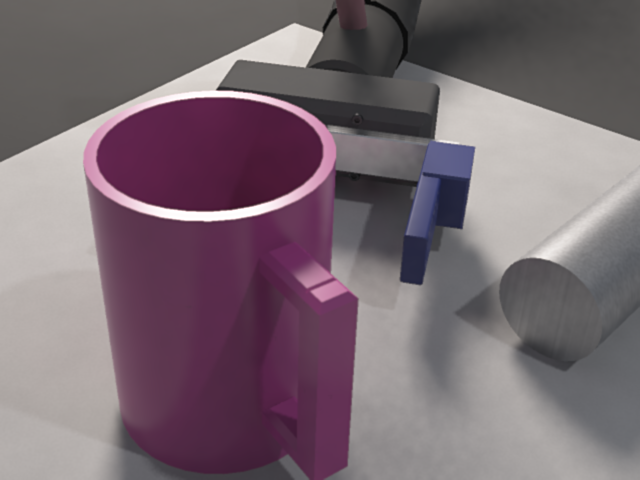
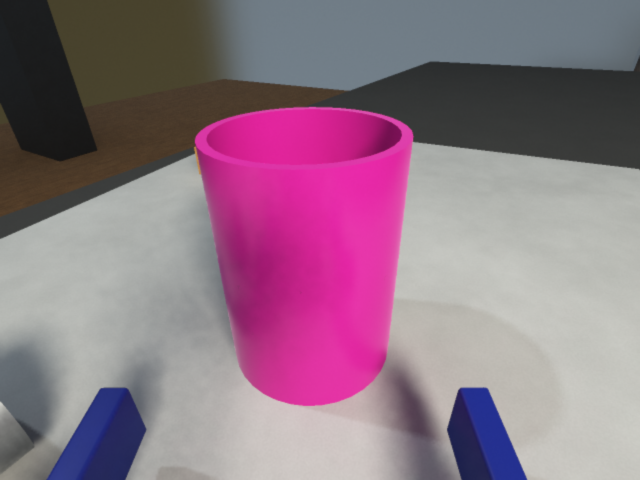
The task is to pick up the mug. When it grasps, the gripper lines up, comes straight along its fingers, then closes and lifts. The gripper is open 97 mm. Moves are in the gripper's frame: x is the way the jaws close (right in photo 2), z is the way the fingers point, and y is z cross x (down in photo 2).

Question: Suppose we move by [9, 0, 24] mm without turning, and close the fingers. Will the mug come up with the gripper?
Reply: No

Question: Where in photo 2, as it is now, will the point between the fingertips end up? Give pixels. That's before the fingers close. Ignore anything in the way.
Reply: [323, 349]

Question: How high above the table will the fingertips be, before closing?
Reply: 27 mm
